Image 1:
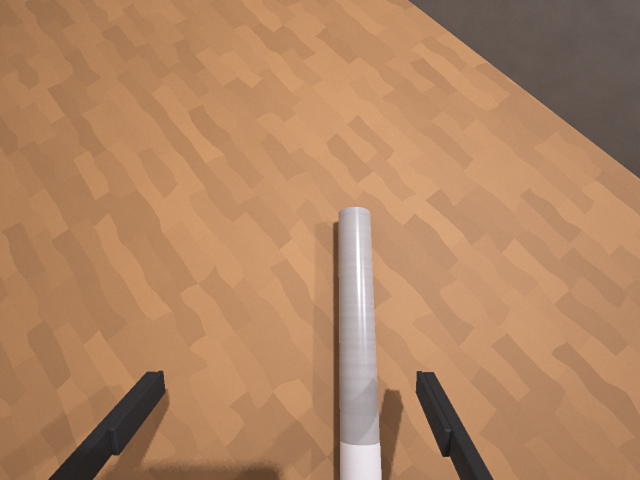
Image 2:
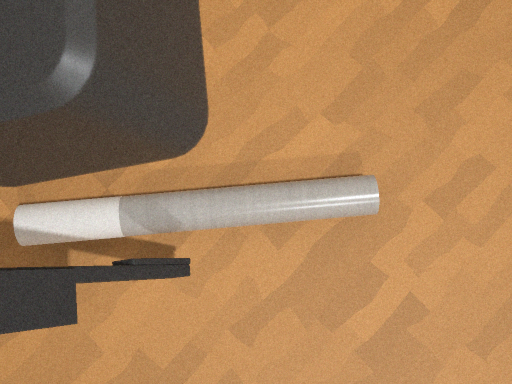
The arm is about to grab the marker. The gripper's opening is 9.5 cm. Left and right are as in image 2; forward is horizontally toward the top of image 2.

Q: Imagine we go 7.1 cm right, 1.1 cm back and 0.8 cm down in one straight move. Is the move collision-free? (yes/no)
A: yes
